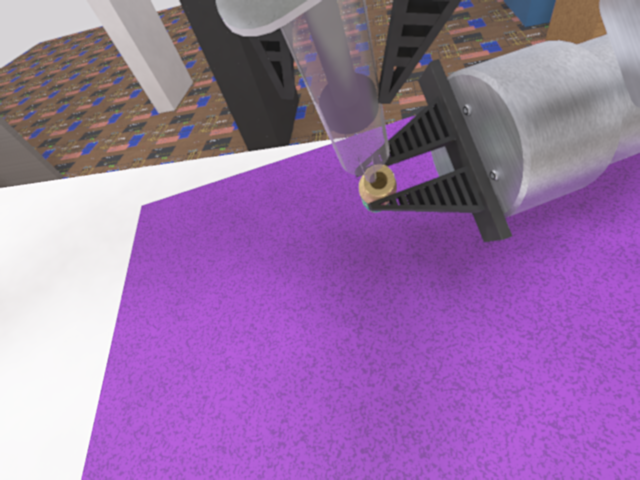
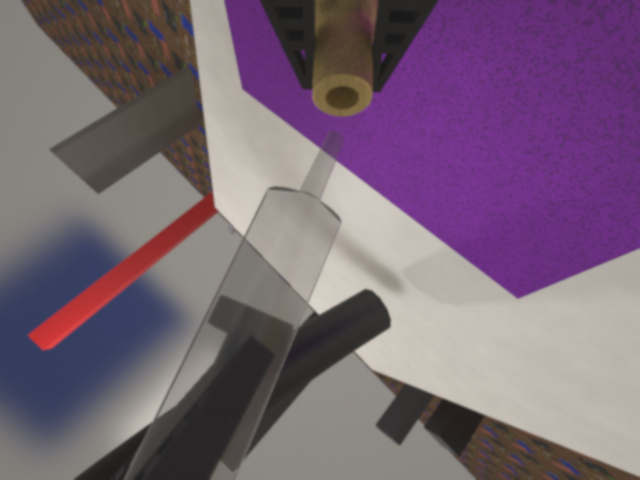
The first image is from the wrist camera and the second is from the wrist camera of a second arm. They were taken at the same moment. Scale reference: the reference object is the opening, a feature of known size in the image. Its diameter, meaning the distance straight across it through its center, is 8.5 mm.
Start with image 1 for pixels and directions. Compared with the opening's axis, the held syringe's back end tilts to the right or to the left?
Left
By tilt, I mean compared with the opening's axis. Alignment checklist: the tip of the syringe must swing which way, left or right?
left
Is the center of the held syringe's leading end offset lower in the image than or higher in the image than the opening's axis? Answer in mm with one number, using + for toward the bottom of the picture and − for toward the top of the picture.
0
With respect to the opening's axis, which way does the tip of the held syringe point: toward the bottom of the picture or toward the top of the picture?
Down
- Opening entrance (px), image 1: x=378, y=180
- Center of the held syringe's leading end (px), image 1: x=371, y=178
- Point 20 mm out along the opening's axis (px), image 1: x=379, y=173
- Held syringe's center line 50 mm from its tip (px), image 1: x=348, y=101
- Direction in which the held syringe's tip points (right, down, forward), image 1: [0.28, 0.29, 0.92]
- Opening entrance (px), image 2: x=342, y=98
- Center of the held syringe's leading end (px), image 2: x=336, y=136
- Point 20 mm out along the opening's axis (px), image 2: x=340, y=170
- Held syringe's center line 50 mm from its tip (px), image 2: x=250, y=327
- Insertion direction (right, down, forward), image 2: [0.04, -0.96, 0.28]
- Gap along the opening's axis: 9 mm
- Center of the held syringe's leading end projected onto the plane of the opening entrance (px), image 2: x=337, y=106
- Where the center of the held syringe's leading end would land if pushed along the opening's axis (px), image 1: x=371, y=180
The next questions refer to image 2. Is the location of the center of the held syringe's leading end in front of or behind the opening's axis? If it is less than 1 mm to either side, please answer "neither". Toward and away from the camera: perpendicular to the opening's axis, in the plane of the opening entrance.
Behind
